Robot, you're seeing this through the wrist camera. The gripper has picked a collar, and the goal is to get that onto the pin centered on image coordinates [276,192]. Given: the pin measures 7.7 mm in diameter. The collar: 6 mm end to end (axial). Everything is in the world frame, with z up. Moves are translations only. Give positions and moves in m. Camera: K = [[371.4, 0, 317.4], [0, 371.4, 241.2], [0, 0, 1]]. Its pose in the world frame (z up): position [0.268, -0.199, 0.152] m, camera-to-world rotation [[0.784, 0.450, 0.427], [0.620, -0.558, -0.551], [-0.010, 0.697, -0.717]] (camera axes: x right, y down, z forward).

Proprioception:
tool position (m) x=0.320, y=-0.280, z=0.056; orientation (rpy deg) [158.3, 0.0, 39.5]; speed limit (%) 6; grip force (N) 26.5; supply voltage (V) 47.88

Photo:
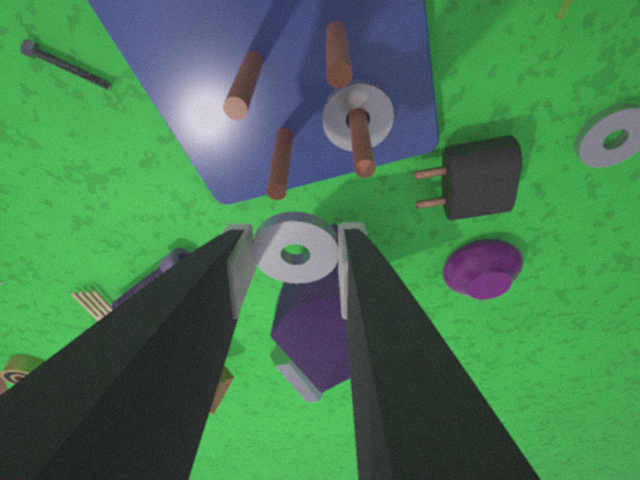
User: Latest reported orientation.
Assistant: [158.3, 0.0, 39.5]
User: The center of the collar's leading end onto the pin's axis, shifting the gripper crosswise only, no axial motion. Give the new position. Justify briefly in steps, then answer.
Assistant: Now at x=0.320, y=-0.280, z=0.056
Move by x=-0.013, y=0.003, z=0.000
x: 0.320 - 0.013 = 0.307
y: -0.280 + 0.003 = -0.277
z: 0.056 + 0.000 = 0.056
Answer: x=0.307, y=-0.277, z=0.056
